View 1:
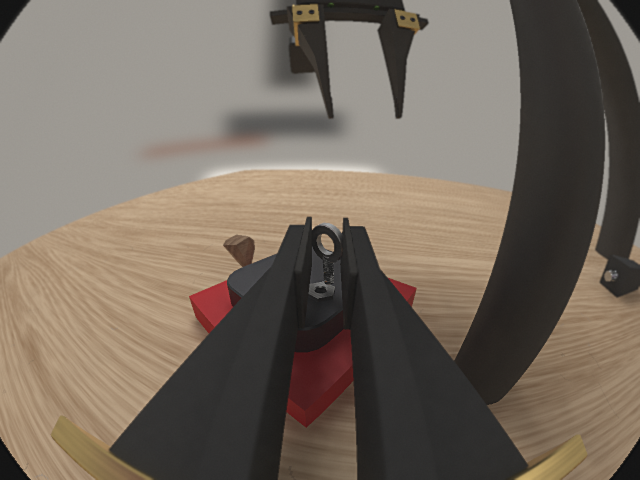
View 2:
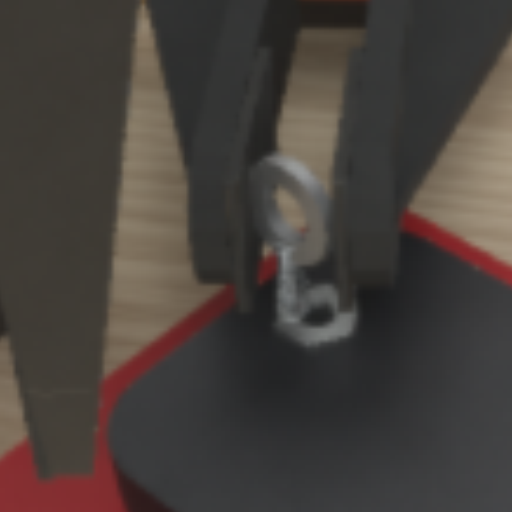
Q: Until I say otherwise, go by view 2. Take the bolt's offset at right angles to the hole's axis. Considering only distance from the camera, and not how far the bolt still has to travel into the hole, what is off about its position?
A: It is too close to the camera

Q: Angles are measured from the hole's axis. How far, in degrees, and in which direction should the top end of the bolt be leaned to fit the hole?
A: 4° to the left

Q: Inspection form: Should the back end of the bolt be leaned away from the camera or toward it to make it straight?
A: The back end should be leaned 3° toward the camera.

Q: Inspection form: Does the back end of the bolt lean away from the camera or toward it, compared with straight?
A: The back end leans 3° away from the camera.

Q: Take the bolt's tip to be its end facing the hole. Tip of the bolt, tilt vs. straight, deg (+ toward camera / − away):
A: 3°

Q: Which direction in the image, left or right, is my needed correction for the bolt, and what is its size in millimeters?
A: Right, 3.3 mm

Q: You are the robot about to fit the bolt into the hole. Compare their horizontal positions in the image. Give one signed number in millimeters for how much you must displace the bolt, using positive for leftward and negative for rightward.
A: -3.3 mm

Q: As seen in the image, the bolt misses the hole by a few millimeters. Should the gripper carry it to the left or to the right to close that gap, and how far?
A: To the right, 3.3 mm
